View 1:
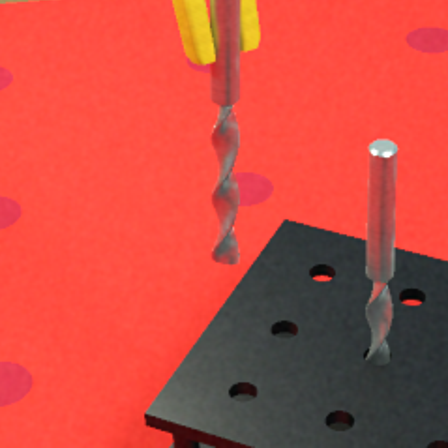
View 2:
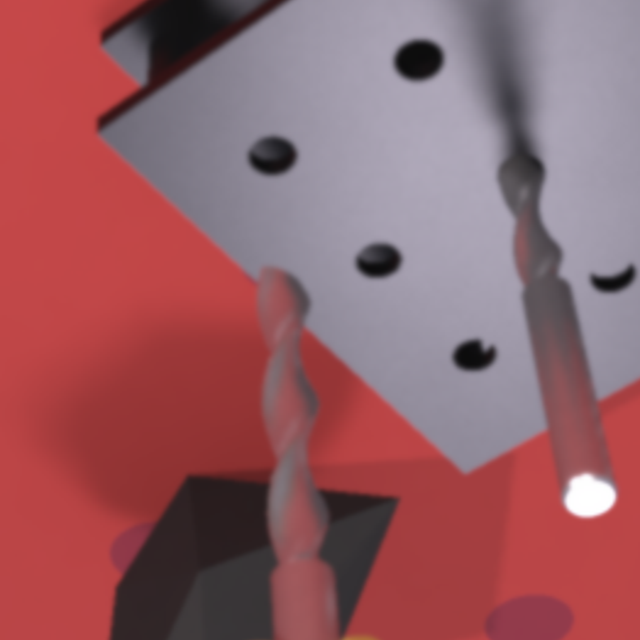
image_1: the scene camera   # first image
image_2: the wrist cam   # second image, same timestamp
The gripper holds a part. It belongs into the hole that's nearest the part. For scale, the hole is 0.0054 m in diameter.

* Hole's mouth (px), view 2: (272,156)
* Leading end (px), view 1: (225,260)
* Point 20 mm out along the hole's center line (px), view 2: (281,279)
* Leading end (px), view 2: (282,280)
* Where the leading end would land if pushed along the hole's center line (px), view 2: (270,112)
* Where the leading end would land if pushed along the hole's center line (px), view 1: (228,373)
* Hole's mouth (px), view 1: (243,391)
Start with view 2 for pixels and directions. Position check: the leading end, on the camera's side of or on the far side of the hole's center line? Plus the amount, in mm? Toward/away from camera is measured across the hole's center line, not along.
Camera's side, 6 mm
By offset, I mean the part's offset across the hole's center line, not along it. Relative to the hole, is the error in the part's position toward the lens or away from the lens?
Toward the lens
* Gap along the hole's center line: 27 mm
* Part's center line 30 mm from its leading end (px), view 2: (299,524)
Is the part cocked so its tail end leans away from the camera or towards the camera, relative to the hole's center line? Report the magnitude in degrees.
Away, 2°
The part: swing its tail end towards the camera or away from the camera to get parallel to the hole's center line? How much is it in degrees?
Towards, 2°
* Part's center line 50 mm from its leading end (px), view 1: (225,26)
